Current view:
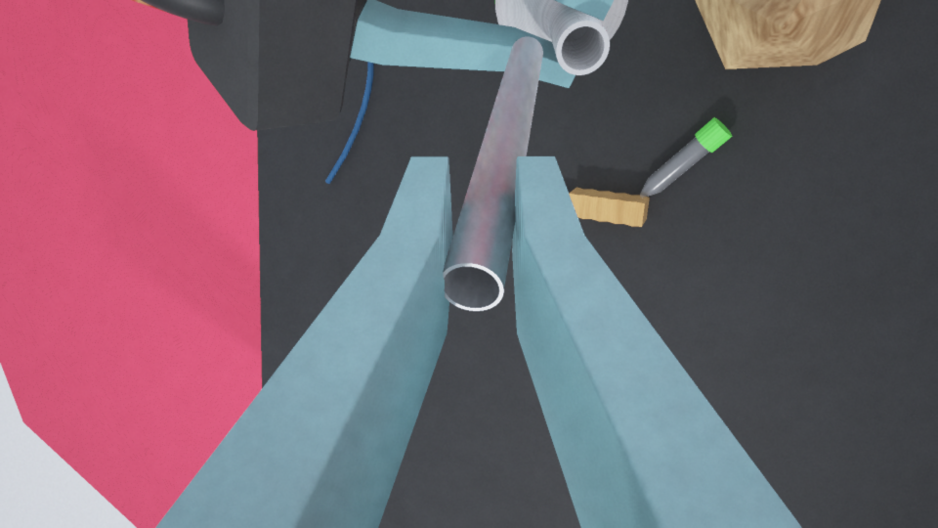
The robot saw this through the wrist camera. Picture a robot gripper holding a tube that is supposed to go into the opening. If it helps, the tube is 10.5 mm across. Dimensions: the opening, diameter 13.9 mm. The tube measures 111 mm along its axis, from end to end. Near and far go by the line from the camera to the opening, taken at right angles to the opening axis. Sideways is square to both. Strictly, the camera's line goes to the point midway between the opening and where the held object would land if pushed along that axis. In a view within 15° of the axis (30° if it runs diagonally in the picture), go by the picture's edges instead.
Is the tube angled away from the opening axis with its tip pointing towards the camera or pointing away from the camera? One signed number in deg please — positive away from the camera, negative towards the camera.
3
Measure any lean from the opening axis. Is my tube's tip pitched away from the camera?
Yes.
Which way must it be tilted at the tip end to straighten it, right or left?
left
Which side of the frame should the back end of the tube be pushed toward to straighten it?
Right
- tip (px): (526, 53)
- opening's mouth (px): (582, 48)
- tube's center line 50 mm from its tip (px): (510, 120)
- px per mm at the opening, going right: 3.2
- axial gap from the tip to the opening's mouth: 3 mm
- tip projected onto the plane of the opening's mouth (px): (526, 50)
